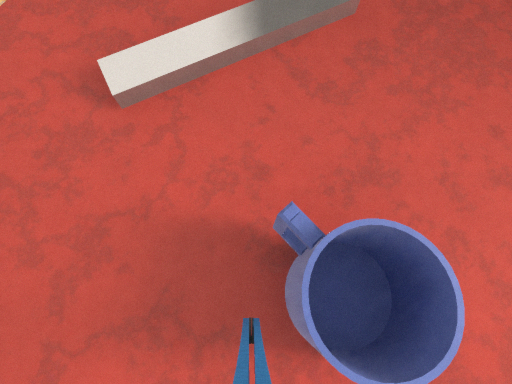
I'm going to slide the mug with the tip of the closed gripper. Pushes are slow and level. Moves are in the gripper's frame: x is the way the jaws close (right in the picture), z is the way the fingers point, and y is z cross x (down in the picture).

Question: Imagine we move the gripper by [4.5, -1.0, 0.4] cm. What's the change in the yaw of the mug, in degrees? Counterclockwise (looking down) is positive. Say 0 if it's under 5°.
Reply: 0
